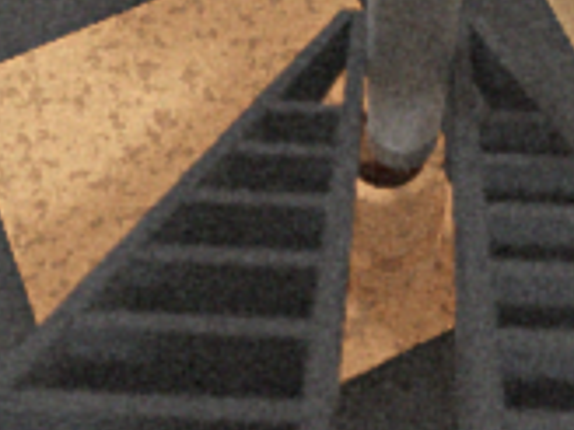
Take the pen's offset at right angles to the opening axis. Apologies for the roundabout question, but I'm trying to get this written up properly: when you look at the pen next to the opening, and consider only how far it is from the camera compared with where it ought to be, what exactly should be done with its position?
Move it farther from the camera
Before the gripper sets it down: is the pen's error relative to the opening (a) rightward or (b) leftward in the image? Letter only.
a
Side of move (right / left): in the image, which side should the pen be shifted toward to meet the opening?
Left
